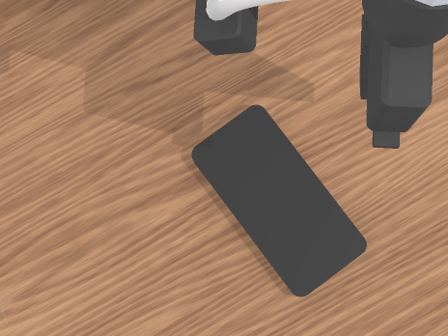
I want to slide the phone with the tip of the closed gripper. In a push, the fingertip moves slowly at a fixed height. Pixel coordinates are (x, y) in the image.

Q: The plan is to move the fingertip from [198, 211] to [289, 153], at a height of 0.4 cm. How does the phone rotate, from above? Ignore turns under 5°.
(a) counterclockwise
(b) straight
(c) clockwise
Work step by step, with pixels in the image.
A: In the image, it goes mostly right.
The center of mass is at [278, 200].
The push's line passes above the center of mass.
Pushing right, above the center of mass, turns it clockwise.
Answer: c
